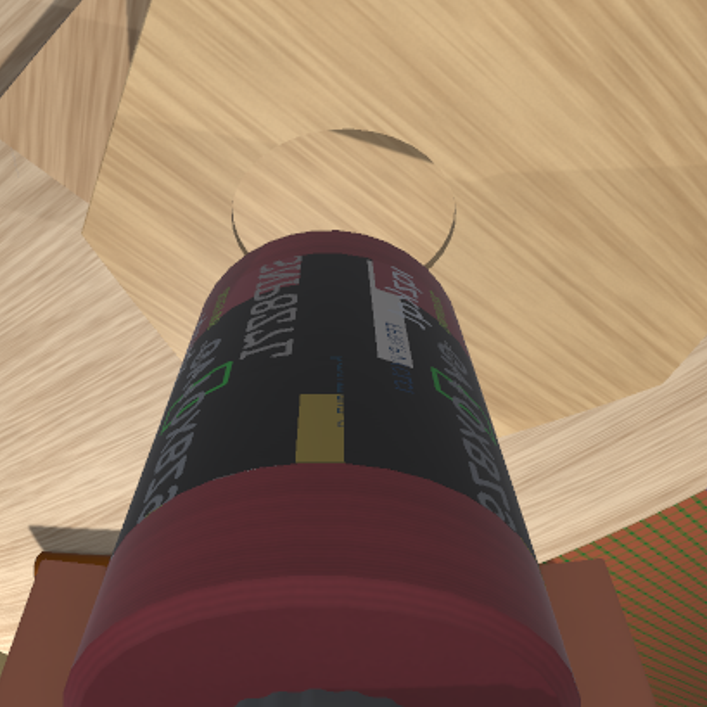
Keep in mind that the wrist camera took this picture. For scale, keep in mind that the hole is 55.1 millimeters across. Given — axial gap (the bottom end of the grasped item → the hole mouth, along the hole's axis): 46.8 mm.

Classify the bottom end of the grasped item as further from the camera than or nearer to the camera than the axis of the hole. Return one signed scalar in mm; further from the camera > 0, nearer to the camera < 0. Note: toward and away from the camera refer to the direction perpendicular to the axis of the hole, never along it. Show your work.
Leading end at (328, 350), hole at (343, 221)
Gap along the axis ≈ 46.8 mm
Pushed straight in, it lands at (328, 203)
Its miss has a component of 17.9 px nearer to the camera
Scale that way ≈ 3.16 px/mm
Offset = 17.9 / 3.16 = 5.7 mm
Answer: -5.7
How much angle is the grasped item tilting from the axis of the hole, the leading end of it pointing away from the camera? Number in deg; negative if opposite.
23
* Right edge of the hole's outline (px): (455, 219)
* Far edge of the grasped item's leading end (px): (329, 450)
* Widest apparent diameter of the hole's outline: 224 px
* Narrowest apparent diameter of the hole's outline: 170 px
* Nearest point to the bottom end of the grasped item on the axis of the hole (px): (346, 368)
